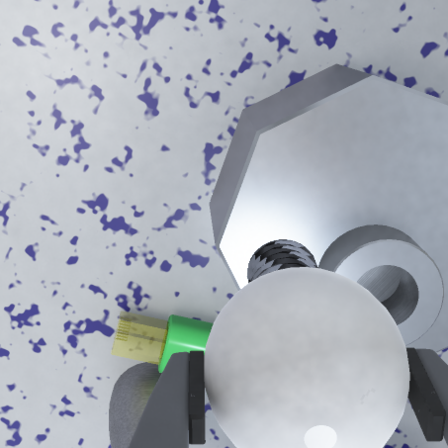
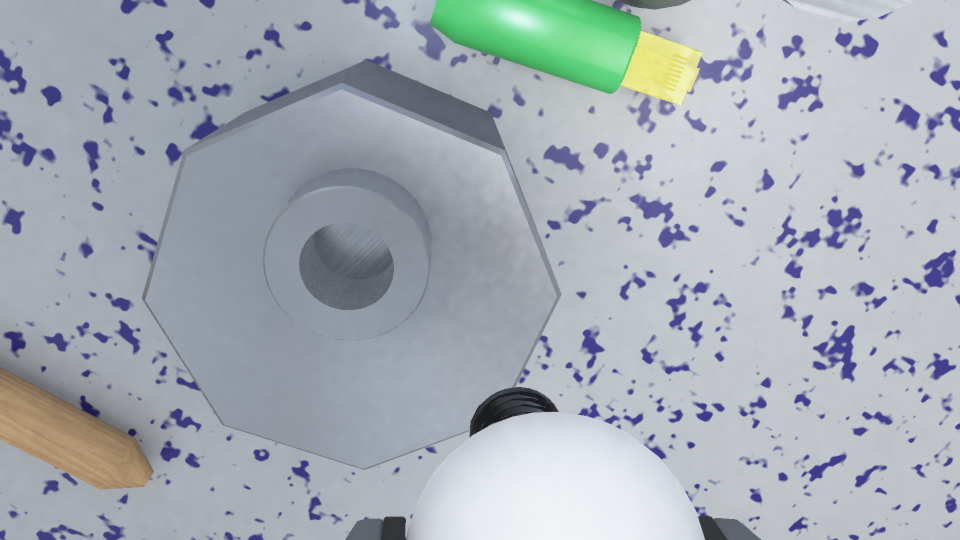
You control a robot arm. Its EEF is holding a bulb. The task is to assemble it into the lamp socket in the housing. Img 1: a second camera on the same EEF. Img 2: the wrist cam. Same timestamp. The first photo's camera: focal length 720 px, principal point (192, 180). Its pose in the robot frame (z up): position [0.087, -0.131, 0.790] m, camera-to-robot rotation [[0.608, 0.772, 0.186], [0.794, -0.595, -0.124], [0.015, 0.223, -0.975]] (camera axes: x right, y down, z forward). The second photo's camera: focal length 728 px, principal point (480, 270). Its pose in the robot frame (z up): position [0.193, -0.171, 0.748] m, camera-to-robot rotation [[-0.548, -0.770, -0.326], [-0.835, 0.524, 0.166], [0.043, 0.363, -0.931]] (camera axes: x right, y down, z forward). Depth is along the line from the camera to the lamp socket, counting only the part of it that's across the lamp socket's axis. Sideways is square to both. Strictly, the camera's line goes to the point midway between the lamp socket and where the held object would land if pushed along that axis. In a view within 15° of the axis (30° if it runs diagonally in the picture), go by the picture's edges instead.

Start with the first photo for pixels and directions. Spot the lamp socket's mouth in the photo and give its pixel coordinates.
(385, 296)
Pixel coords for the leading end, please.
(281, 269)
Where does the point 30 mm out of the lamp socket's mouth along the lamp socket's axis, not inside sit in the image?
(428, 356)
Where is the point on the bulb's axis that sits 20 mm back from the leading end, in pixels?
(294, 325)
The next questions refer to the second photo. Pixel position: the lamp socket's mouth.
(346, 267)
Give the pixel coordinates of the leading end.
(516, 429)
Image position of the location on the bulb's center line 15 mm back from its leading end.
(530, 481)
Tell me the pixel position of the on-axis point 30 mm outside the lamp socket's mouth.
(316, 352)
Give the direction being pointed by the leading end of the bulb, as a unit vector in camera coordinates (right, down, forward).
[-0.07, -0.22, 0.97]
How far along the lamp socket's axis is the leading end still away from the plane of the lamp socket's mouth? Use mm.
23 mm
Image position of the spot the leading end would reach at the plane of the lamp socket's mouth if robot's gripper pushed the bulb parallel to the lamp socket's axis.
(504, 355)
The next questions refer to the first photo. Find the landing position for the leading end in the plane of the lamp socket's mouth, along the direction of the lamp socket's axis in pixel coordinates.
(267, 234)
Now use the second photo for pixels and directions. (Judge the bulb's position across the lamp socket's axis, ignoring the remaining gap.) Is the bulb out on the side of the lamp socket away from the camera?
Yes
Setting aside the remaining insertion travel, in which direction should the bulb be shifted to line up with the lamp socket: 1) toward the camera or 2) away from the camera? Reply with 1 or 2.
1
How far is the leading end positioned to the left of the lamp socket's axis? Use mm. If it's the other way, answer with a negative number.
-28
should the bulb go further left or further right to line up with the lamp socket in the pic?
further left
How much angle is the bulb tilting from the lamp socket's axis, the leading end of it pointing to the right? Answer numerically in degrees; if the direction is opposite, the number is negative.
-1
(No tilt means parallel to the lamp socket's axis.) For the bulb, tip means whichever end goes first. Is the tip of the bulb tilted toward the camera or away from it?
away
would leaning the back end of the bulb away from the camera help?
yes
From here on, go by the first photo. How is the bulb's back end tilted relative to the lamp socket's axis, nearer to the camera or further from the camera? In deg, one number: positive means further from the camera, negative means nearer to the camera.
+7
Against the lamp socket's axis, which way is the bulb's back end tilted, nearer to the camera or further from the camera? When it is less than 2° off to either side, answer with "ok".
further
